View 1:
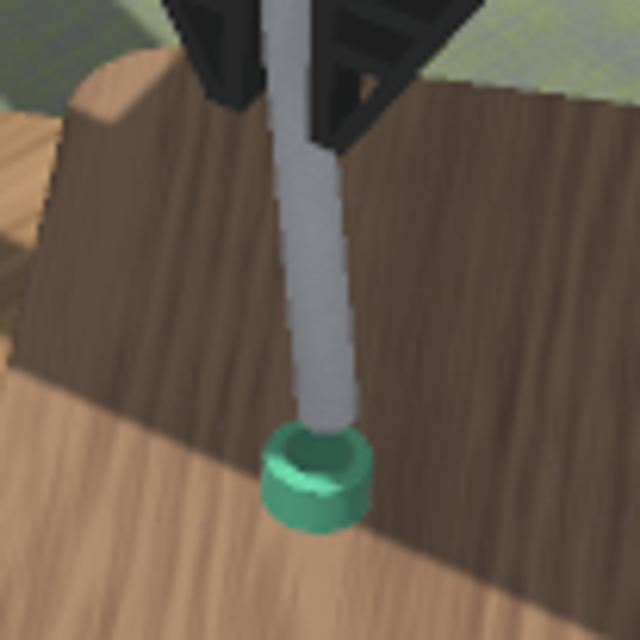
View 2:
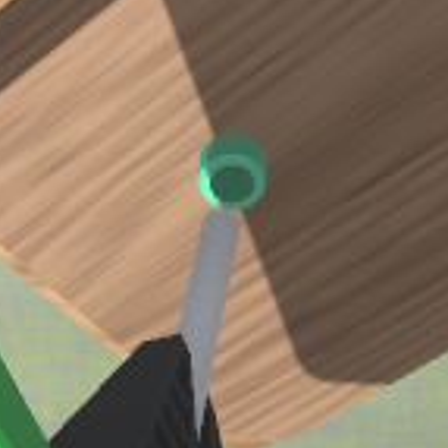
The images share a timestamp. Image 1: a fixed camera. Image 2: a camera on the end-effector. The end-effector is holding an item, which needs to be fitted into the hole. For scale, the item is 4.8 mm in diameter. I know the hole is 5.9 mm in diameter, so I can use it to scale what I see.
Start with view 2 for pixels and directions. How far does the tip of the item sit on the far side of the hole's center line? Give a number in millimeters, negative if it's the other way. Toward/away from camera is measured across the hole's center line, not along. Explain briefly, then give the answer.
View 2: tip at (221, 225), hole at (232, 184)
View 1: tip at (328, 412), hole at (319, 451)
Let g be the gap along the axis, d the offset away from view 2's camera, and s the offset to the right in view 2
s ≈ -1.3 mm
In view 2 it looks 5.1 mm out along the axis: 0.59 g + 0.81 d = 5.1
In view 1 it looks 3.1 mm out along the axis: 0.74 g - 0.47 d + 0.48 s = 3.1
Solving: g = 6.2 mm, d = 1.8 mm
Answer: +1.8
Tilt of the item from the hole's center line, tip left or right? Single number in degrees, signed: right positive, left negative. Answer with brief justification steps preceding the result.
Tip at (221, 225)
20 mm back along its center line: (201, 319)
If it were straight, that would be at (219, 331)
The difference has a component of 18.7 px left
At about 8.66 px/mm, that's 18.7 / 8.66 = 2.2 mm
Its tail end leans asin(2.2 / 20) = 6° that way, so its tip points right
Answer: +6
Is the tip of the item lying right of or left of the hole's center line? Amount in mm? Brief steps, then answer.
Tip at (221, 225), hole at (232, 184)
Gap along the axis ≈ 6.2 mm
Pushed straight in, it lands at (222, 195)
Its miss has a component of 9.9 px left
Scale that way ≈ 7.76 px/mm
Offset = 9.9 / 7.76 = 1.3 mm
Answer: left, 1.3 mm
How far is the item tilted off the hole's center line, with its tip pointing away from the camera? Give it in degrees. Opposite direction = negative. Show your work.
If it were straight, the item would be seen about 38° from end-on
It's seen about 33° from end-on
Its tail end leans 38 - 33 = 5° towards the camera, so its tip points away from the camera
Answer: +5
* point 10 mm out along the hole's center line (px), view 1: (327, 358)
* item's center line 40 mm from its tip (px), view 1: (293, 23)
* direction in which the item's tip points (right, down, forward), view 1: [0.14, 0.81, 0.57]
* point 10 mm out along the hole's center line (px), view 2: (231, 232)
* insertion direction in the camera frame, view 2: [0.01, -0.66, 0.75]
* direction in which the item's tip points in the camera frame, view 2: [0.12, -0.59, 0.80]
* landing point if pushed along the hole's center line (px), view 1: (322, 470)
